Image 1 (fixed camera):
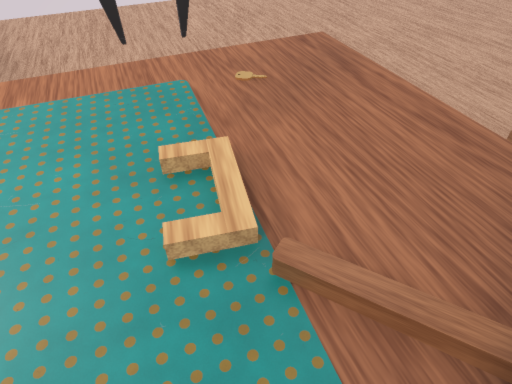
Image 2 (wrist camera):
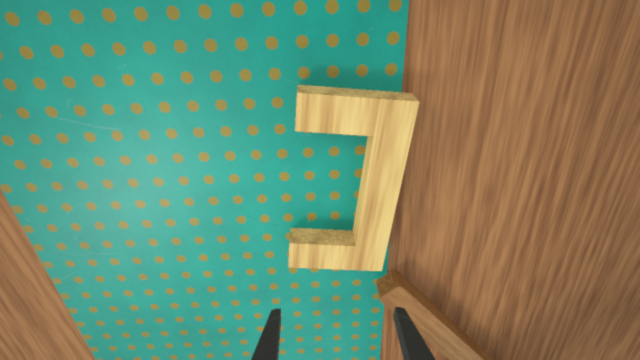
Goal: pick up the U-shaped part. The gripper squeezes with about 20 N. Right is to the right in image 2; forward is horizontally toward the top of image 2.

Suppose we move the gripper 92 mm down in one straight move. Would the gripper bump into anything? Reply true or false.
false
